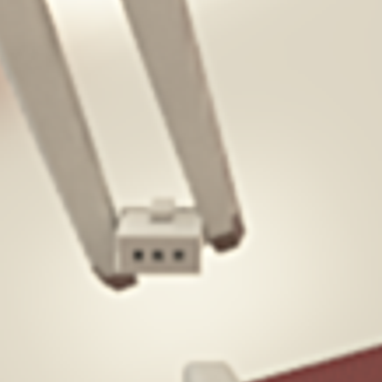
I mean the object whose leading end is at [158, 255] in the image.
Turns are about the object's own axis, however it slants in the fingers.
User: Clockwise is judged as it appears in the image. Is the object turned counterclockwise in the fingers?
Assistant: No

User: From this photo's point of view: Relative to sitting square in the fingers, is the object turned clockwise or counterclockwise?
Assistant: Clockwise

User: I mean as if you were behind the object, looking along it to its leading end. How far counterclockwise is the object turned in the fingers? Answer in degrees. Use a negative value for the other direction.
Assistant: 20

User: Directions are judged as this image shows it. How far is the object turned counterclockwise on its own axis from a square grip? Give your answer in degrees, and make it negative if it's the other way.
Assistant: -20
